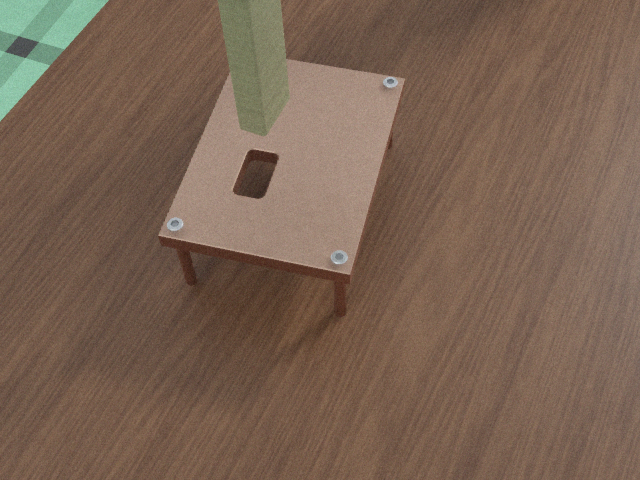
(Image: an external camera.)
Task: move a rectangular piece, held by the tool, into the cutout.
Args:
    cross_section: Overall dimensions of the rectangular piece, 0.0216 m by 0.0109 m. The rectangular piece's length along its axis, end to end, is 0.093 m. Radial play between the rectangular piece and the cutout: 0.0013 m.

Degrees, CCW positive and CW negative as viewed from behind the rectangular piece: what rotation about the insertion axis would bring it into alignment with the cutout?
10°
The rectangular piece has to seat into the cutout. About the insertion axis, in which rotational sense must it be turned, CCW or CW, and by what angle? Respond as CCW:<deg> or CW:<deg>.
CCW:10
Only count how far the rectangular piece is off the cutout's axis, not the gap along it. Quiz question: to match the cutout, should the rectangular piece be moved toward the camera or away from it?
Away from it
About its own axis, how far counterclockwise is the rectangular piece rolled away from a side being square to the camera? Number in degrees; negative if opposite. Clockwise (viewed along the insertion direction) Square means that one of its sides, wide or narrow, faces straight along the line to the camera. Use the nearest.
-32
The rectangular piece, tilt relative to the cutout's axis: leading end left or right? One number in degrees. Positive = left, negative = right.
-1
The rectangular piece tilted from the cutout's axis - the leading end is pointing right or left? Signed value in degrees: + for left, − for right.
-1
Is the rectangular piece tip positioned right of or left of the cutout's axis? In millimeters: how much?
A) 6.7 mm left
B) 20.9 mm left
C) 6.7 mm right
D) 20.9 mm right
C
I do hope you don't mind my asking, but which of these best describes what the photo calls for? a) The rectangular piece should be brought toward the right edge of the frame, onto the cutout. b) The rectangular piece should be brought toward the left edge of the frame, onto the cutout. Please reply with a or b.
b
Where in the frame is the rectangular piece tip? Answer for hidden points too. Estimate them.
x=265, y=114
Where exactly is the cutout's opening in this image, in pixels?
x=255, y=172
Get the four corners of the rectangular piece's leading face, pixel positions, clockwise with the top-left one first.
x=266, y=93, x=287, y=99, x=264, y=136, x=243, y=129
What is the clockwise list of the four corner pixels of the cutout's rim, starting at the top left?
x=248, y=147, x=279, y=153, x=263, y=199, x=230, y=192
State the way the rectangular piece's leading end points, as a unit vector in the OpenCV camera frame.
[0.04, 0.56, 0.82]
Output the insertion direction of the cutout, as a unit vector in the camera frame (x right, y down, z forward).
[0.03, 0.56, 0.83]
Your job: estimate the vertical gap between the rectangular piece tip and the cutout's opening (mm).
38.9 mm
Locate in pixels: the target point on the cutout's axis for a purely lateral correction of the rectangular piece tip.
x=246, y=107
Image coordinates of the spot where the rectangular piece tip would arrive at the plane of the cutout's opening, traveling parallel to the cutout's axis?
x=273, y=179
